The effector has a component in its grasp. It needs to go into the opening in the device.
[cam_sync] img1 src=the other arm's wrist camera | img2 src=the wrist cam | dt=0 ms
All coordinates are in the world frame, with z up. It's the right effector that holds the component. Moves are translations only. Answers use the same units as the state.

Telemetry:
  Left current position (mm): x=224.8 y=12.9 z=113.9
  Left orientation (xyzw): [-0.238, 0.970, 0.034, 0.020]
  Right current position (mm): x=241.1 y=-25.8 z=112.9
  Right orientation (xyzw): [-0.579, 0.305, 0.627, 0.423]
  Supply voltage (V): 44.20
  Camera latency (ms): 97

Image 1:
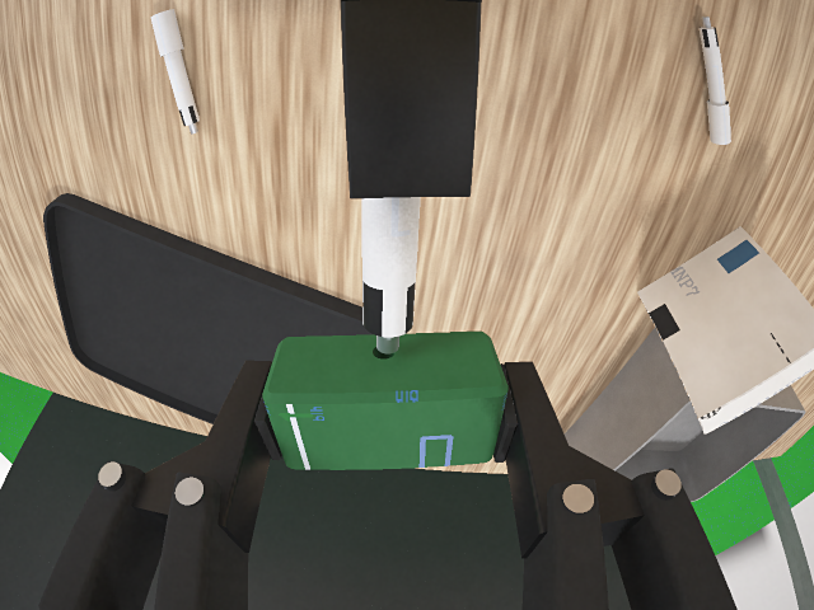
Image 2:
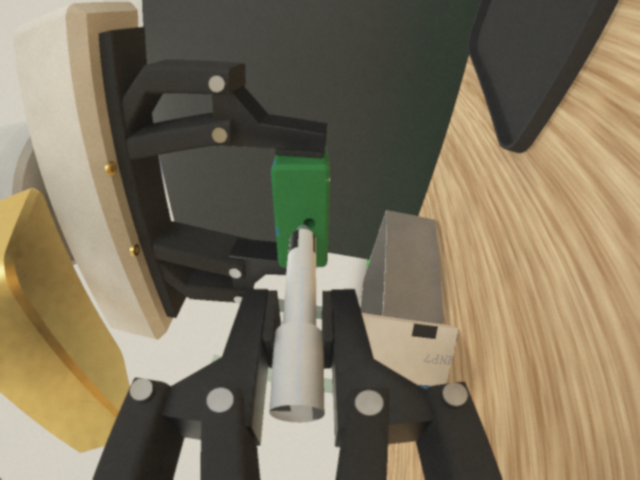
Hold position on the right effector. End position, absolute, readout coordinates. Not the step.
x=241.1 y=-25.8 z=112.9
